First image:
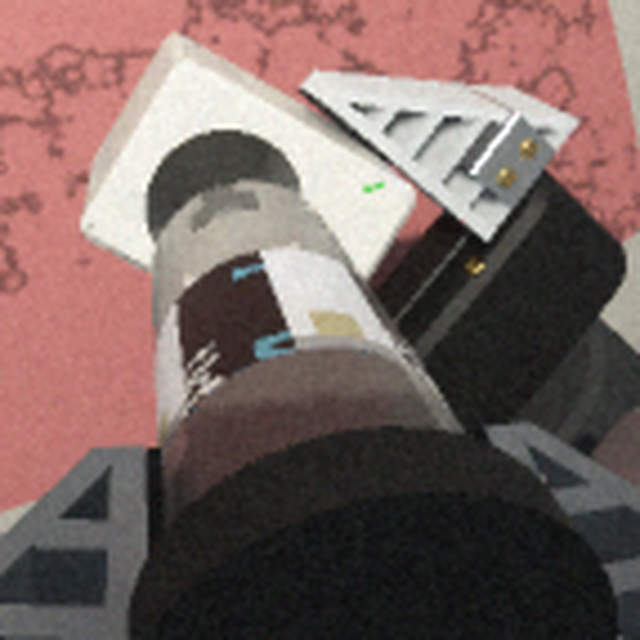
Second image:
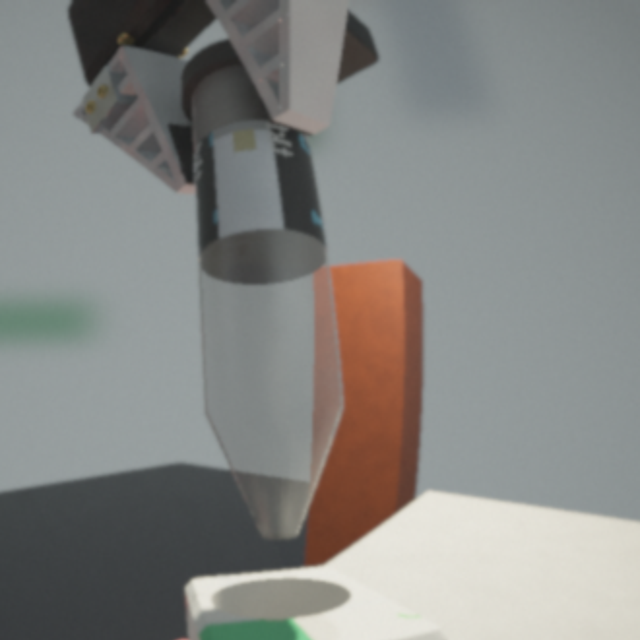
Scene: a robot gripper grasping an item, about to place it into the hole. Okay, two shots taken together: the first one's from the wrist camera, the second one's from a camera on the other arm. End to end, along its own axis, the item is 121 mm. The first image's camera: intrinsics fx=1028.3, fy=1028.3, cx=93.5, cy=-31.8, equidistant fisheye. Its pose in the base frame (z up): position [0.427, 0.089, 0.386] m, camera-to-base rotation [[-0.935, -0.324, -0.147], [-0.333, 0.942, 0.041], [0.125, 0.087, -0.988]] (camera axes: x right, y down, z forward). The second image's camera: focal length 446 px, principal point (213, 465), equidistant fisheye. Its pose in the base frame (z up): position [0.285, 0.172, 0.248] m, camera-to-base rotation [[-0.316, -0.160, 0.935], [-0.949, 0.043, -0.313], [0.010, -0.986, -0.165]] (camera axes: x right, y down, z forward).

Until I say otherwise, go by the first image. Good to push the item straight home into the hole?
Yes. It's lined up and straight, so guide it straight in.
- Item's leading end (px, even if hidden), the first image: (230, 226)
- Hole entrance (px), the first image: (224, 207)
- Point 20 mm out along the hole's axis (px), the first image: (234, 237)
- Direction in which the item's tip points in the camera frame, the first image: [0.04, -0.03, 1.00]
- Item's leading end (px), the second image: (279, 535)
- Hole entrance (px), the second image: (281, 595)
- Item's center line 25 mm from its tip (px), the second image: (274, 415)
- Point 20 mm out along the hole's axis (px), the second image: (278, 502)
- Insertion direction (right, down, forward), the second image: [0.05, 1.00, 0.00]
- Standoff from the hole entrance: 13 mm
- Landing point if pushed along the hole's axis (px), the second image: (281, 595)
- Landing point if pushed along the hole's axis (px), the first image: (224, 207)
